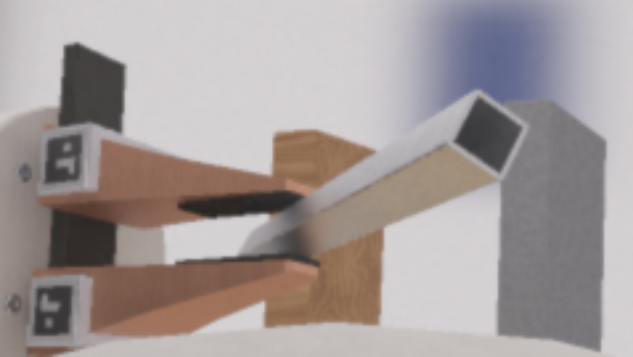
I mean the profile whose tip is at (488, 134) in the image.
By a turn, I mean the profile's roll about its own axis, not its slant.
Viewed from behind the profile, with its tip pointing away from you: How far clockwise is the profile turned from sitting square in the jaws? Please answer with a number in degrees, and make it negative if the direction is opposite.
-29

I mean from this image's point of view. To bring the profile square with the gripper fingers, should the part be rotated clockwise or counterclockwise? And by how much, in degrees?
counterclockwise, 29°

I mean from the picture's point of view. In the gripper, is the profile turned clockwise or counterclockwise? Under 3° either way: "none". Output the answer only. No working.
clockwise
